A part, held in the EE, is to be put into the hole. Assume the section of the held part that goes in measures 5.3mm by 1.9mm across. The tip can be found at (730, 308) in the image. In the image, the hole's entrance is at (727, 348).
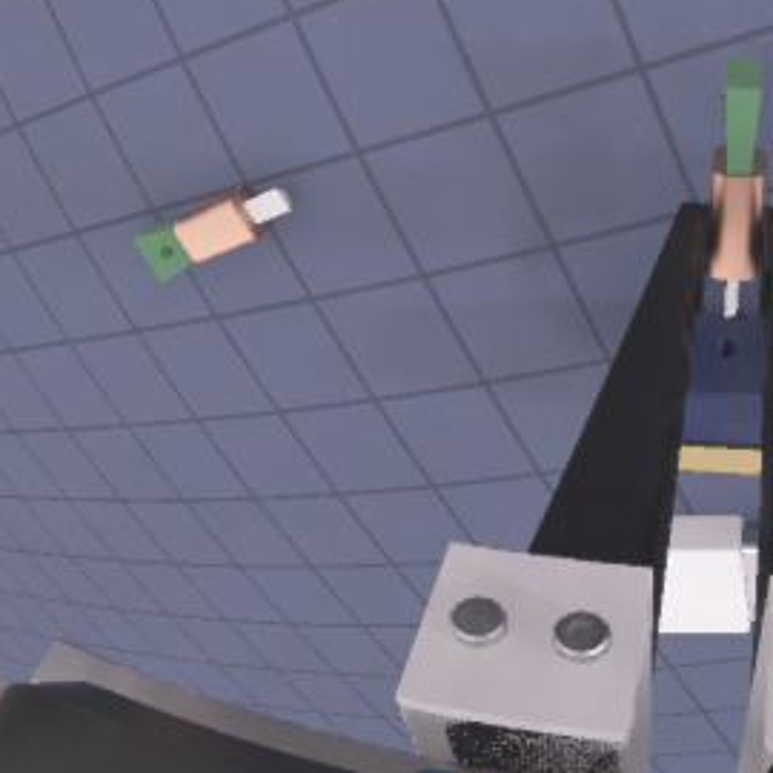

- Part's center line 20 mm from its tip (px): (736, 210)
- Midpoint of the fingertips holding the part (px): (736, 225)
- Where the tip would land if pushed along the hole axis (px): (727, 358)
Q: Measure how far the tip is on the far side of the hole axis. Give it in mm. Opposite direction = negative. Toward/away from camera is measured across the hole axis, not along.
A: -2.7
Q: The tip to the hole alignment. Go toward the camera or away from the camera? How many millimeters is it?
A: 2.7 mm away
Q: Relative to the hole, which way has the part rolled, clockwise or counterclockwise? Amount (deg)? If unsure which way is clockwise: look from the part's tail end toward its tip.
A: Unclear from this view: somewhere between 25° clockwise and 13° counterclockwise. I'd look again from closer, or from another side.
